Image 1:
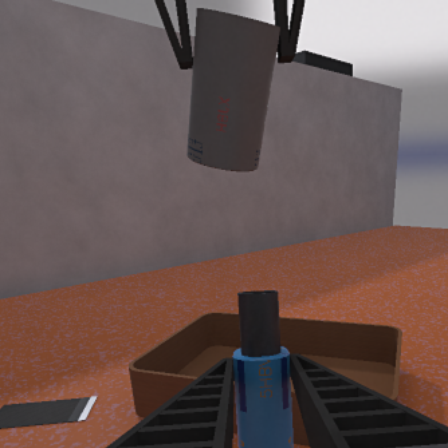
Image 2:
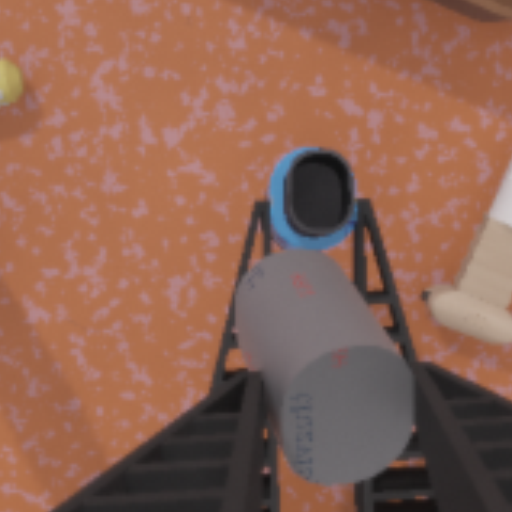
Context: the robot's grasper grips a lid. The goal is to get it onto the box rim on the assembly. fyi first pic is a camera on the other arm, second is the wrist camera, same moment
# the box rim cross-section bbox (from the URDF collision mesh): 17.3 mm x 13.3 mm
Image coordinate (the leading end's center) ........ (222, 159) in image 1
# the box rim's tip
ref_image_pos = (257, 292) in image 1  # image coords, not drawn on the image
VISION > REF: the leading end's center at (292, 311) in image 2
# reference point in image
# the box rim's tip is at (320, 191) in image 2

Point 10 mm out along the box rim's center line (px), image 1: (256, 262)
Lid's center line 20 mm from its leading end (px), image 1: (232, 74)
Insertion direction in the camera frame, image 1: [0.05, 0.99, 0.13]
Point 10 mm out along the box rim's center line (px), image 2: (324, 187)
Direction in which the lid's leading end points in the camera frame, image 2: [-0.32, -0.46, 0.83]
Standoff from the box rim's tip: 37.2 mm
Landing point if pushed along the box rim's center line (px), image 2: (283, 303)
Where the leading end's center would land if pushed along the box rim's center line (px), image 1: (231, 297)

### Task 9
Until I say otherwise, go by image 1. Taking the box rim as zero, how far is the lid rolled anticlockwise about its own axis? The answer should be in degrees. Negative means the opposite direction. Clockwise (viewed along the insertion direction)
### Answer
3

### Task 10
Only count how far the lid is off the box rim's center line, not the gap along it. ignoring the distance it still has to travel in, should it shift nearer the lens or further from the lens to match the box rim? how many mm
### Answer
further from the lens, 22.3 mm

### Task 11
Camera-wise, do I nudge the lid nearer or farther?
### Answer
farther

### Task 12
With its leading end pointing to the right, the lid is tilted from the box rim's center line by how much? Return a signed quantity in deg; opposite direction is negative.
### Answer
-11

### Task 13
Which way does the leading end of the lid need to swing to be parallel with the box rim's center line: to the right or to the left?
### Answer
Right

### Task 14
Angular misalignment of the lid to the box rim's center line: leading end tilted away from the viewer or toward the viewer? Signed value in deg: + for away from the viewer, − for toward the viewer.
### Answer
26

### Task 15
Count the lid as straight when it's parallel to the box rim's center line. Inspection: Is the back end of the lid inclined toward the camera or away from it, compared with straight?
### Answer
The back end is inclined 26° toward the camera.

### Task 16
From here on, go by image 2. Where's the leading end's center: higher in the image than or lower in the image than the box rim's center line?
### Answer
Lower

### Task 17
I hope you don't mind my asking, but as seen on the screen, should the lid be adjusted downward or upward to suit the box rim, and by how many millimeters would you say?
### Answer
Upward, 22.5 mm
